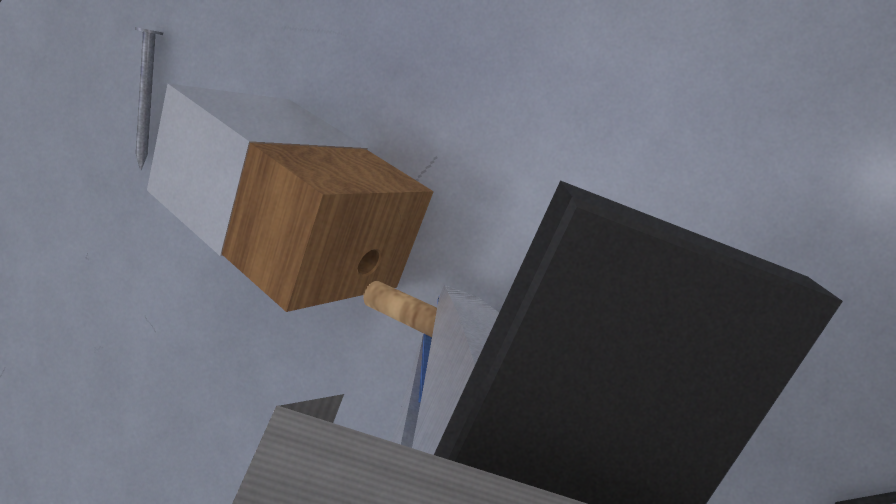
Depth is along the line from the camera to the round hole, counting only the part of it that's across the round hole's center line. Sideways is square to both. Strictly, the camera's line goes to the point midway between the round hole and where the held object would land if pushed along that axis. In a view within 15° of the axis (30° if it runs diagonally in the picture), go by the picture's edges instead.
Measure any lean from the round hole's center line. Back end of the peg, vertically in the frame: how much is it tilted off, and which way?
10°, up
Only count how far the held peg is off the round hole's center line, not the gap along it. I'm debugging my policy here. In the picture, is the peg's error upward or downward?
Downward
